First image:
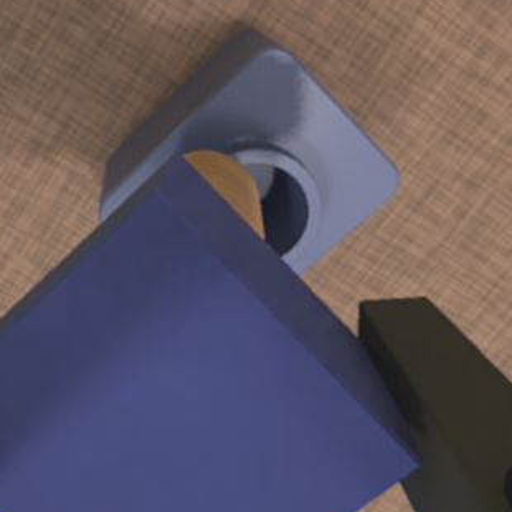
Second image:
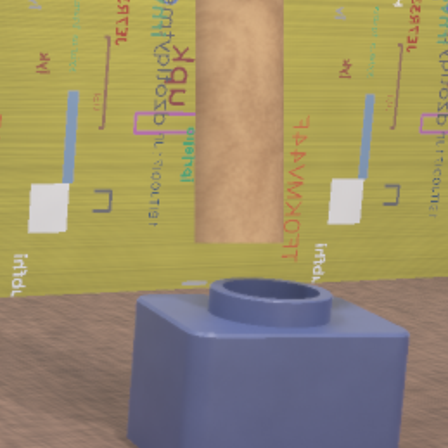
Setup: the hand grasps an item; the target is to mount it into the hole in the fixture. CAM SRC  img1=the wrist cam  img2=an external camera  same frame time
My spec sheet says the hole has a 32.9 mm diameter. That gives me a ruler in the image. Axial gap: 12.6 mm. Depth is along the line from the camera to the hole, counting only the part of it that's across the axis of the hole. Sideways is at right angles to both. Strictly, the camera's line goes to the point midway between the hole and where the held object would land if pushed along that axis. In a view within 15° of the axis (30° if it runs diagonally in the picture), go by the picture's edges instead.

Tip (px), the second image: [238, 243]
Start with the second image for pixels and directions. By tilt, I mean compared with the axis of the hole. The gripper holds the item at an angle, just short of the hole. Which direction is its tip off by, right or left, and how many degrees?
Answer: Right, 5 degrees
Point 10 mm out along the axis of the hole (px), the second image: [273, 260]
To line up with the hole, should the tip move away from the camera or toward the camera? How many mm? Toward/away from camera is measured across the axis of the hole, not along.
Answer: Toward, 13.4 mm
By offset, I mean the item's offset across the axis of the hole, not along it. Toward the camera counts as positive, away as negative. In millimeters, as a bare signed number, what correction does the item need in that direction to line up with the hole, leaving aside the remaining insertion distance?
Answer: 13.4
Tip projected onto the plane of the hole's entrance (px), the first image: [200, 190]
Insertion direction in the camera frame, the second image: [-0.06, 0.98, 0.17]
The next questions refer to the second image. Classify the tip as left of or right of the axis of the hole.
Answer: Left
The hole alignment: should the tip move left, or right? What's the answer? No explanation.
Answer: Right
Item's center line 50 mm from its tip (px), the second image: [239, 97]
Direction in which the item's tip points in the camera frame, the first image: [0.13, -0.19, 0.97]
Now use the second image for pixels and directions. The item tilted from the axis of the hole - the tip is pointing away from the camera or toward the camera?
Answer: Toward
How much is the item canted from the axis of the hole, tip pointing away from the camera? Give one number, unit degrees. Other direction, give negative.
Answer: -10
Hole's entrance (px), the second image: [271, 289]
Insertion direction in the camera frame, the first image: [-0.01, -0.31, 0.95]
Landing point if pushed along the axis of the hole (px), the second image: [236, 279]
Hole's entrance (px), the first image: [254, 215]
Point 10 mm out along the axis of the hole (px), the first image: [259, 227]
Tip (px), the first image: [204, 204]
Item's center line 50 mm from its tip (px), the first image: [194, 253]
